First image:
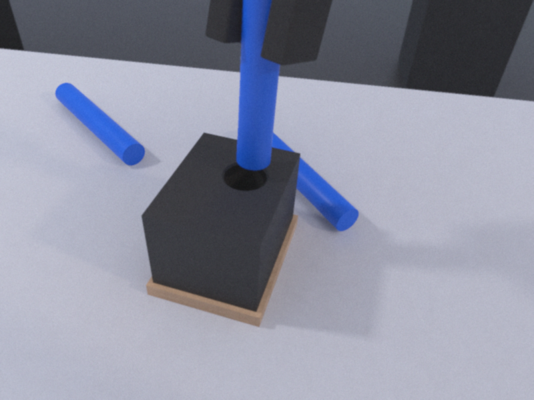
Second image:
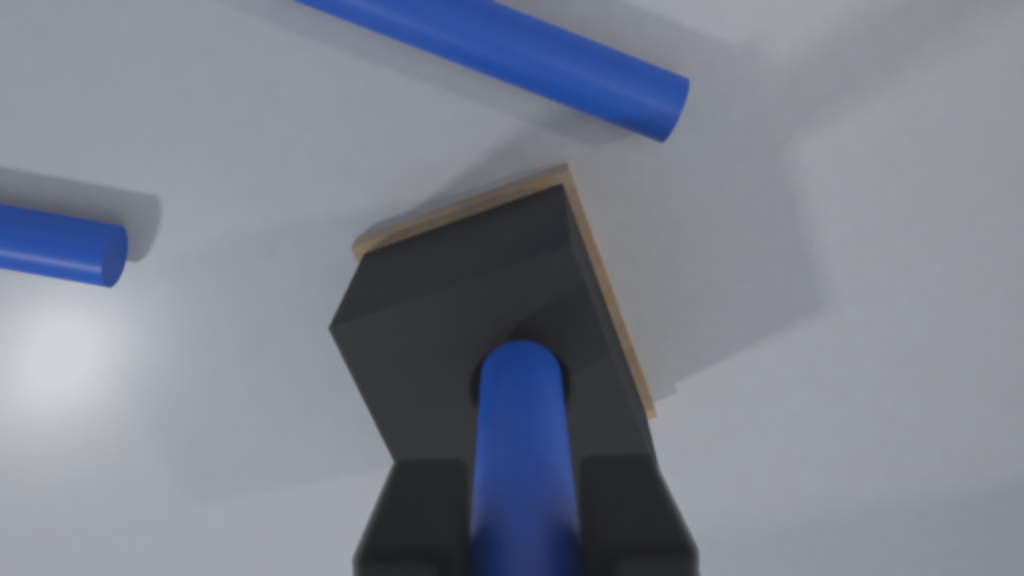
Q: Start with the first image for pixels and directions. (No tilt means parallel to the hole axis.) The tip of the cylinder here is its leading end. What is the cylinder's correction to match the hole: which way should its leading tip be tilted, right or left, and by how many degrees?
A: Right, 2 degrees
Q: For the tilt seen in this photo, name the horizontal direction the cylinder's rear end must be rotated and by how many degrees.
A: Left, 2°
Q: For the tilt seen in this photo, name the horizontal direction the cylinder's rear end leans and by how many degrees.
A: Right, 2°
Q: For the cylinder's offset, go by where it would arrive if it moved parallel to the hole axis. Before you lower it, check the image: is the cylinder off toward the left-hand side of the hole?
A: No
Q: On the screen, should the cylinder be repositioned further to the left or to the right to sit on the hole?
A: It should be repositioned further to the left.
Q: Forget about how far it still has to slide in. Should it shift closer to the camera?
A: Yes
